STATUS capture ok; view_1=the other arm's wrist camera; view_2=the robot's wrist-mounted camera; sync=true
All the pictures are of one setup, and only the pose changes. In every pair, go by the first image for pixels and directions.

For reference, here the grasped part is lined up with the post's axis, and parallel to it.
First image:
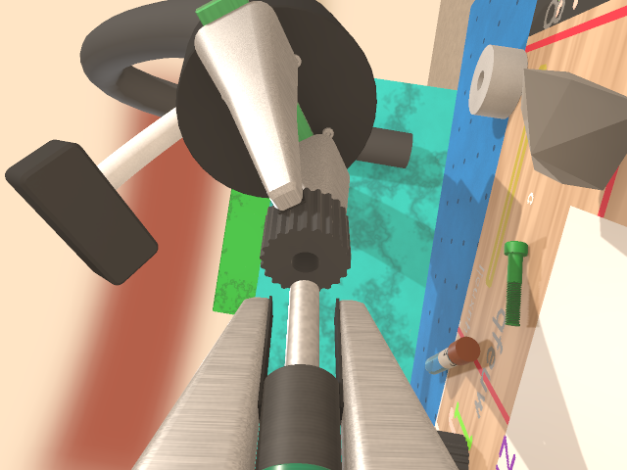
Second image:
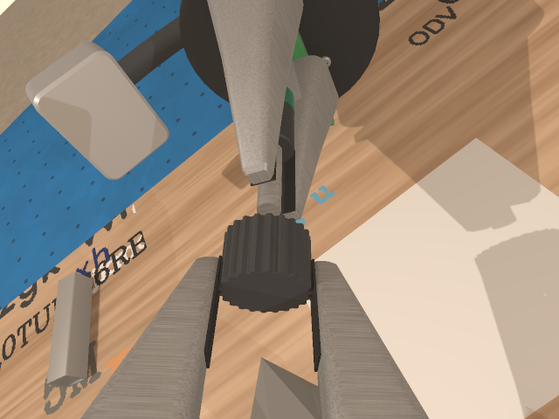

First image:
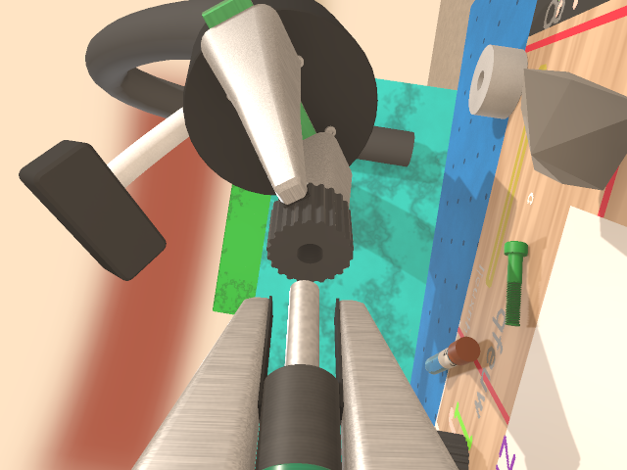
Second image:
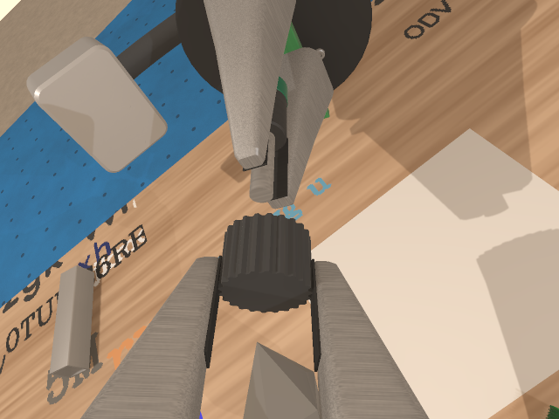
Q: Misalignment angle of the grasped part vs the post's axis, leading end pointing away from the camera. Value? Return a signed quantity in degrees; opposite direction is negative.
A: 0.0
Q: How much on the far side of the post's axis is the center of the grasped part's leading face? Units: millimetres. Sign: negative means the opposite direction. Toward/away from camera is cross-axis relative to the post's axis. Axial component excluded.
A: +2
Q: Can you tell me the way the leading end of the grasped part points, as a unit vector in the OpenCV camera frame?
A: [-0.01, 0.64, -0.76]

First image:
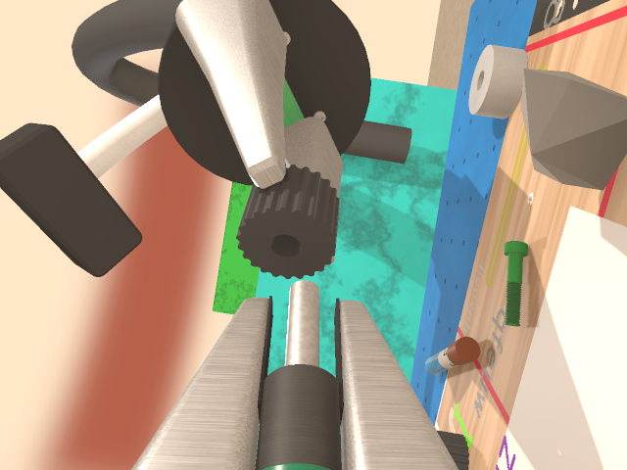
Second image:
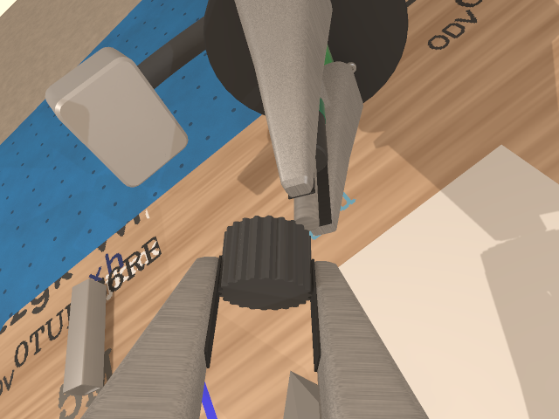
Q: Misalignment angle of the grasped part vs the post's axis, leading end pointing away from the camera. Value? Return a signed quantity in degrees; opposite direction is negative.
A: +2.4
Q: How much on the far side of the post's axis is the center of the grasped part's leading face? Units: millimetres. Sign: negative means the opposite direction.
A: -9
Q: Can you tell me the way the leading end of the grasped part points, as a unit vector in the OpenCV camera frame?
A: [-0.10, 0.67, -0.74]

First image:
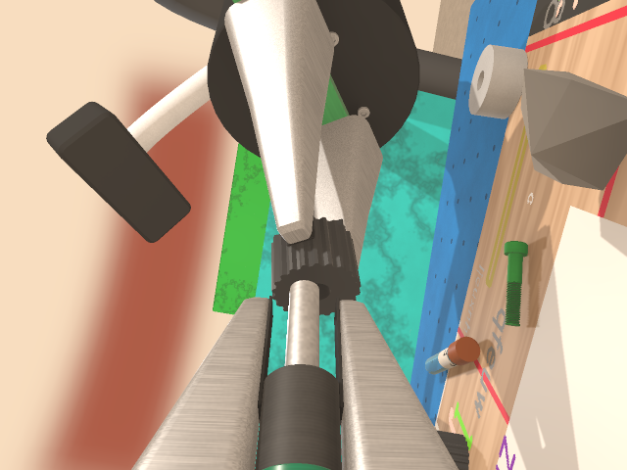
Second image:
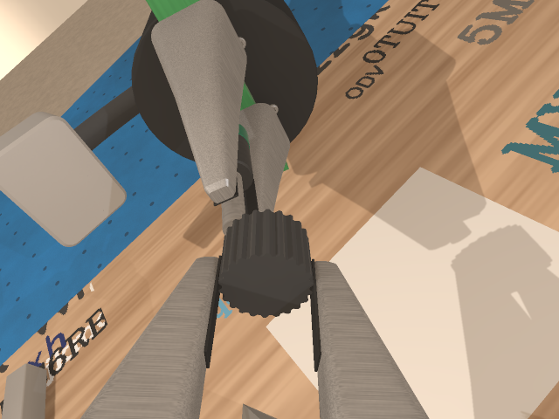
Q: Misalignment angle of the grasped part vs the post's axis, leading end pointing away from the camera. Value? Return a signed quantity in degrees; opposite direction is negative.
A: +5.0
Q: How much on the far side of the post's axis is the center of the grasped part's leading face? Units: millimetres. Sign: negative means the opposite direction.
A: +8
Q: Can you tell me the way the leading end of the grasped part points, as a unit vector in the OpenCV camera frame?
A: [0.07, 0.71, -0.70]

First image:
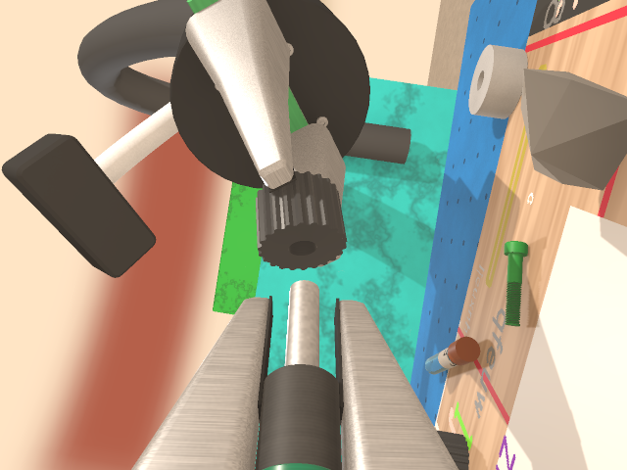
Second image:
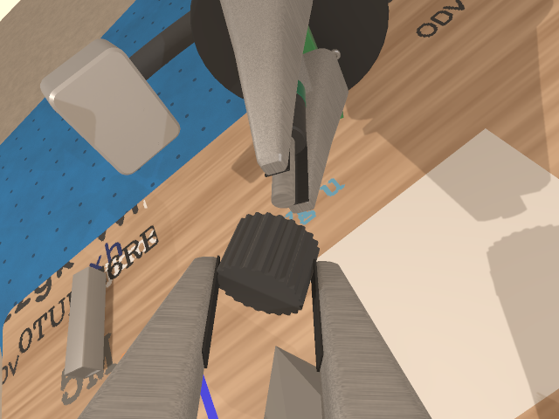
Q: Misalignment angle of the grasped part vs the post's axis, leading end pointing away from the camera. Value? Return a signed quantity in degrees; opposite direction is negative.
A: +15.0
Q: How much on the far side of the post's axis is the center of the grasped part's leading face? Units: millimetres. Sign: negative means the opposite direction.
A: -1
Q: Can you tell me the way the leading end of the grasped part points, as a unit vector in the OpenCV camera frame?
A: [0.10, 0.82, -0.56]
